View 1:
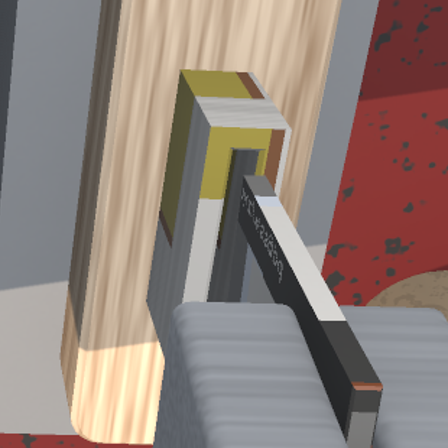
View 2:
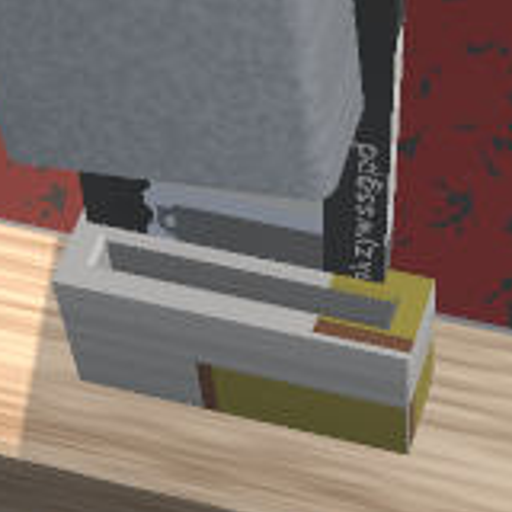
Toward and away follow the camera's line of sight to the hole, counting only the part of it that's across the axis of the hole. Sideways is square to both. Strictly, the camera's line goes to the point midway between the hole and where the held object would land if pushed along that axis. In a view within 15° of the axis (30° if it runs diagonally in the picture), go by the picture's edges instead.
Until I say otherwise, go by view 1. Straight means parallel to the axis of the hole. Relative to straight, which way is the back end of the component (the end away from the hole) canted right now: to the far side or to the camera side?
Camera side
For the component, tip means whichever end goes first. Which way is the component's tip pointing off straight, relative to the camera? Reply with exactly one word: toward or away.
away
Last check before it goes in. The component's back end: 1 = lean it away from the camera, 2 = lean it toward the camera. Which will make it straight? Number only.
1
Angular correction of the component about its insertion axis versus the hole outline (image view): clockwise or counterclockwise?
clockwise
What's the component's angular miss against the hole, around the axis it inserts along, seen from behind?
2 degrees counterclockwise
